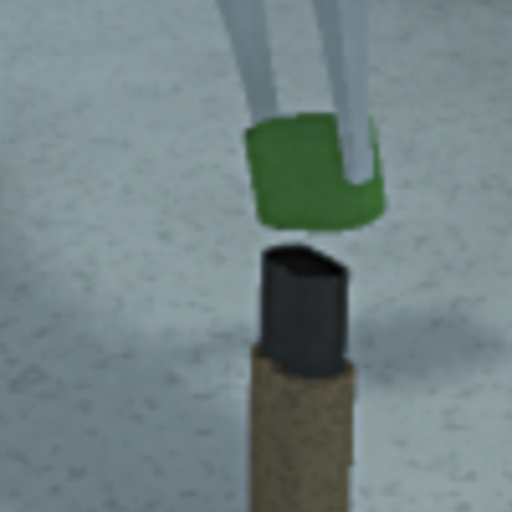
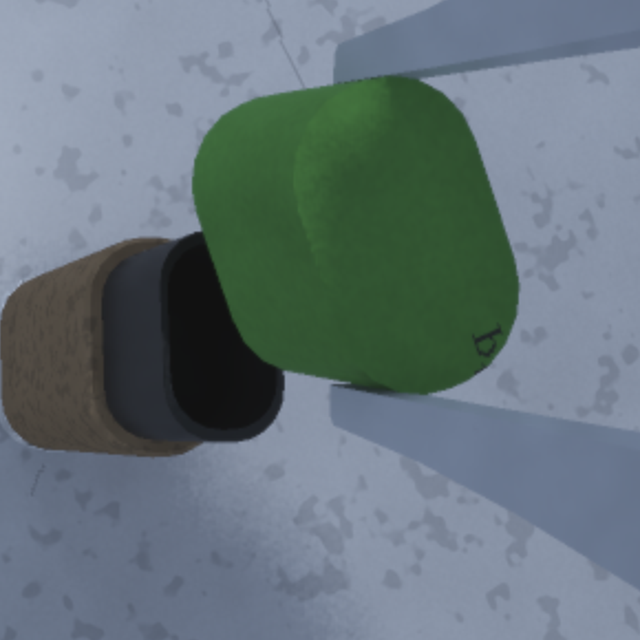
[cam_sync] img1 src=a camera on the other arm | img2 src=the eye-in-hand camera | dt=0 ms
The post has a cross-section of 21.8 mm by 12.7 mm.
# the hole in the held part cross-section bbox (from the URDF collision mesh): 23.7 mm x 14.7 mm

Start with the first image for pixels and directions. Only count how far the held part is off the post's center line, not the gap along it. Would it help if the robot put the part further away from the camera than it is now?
Yes

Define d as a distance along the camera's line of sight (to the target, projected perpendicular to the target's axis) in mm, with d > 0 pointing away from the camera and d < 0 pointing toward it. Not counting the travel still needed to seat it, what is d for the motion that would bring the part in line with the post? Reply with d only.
8.4
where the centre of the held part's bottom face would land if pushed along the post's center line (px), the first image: (320, 279)

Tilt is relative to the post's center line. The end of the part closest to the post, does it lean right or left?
It leans right.

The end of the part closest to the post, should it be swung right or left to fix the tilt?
It should be swung left.

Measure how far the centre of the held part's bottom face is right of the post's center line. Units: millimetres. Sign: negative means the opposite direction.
3.3
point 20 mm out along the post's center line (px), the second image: (302, 322)
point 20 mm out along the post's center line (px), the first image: (306, 169)
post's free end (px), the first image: (304, 262)
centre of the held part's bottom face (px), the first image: (322, 215)
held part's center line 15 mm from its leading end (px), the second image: (386, 235)
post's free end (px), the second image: (222, 335)

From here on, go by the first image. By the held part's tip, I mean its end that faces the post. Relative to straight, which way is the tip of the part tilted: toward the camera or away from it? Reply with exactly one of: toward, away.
toward

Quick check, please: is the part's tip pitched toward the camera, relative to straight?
Yes
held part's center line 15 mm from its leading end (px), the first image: (310, 142)
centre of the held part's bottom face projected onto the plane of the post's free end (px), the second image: (239, 249)

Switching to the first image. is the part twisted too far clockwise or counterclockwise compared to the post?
counterclockwise

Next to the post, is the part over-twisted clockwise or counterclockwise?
counterclockwise
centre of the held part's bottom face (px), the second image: (292, 233)

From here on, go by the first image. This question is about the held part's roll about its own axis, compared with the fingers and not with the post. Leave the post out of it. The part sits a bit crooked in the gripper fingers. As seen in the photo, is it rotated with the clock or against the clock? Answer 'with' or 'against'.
against

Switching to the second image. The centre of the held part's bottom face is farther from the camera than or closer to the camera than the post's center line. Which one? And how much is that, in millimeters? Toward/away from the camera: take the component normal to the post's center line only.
farther, 4.2 mm

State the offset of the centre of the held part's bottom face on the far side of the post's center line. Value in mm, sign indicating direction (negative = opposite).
4.2

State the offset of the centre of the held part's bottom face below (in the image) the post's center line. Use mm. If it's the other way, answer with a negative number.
-8.1

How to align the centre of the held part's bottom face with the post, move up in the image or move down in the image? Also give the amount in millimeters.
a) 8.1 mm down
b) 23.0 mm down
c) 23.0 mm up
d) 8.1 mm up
a

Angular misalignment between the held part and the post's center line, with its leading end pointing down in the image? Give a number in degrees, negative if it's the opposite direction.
-9

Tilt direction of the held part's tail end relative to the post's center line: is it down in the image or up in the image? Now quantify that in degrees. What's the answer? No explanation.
down, 9 degrees
